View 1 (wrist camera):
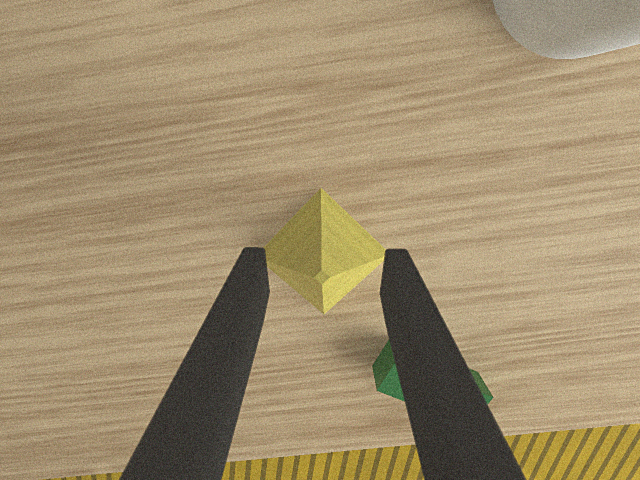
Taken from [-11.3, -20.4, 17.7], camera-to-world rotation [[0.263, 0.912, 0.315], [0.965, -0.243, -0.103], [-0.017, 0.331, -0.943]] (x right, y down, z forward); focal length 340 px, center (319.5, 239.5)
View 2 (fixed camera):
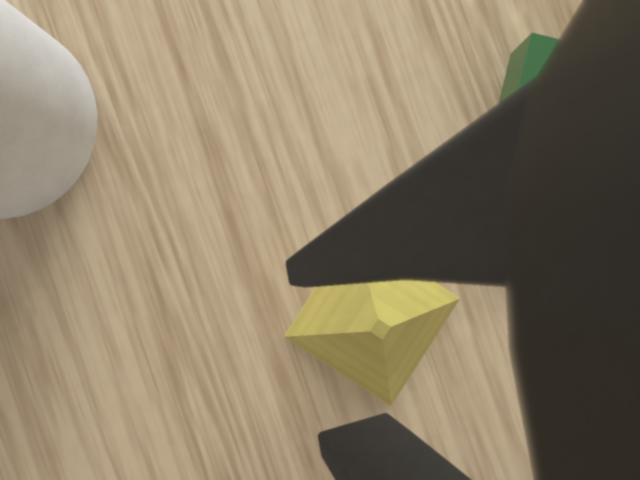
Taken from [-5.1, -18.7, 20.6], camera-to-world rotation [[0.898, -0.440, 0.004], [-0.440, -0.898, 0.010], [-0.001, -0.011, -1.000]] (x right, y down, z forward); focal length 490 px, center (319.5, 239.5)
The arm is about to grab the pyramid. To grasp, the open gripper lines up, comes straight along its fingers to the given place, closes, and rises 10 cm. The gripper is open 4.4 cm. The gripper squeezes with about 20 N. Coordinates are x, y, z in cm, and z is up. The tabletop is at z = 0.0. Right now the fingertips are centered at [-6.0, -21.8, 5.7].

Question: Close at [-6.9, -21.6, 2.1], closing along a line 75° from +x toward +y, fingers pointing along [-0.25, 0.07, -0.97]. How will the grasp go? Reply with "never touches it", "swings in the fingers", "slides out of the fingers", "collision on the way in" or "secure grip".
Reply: slides out of the fingers
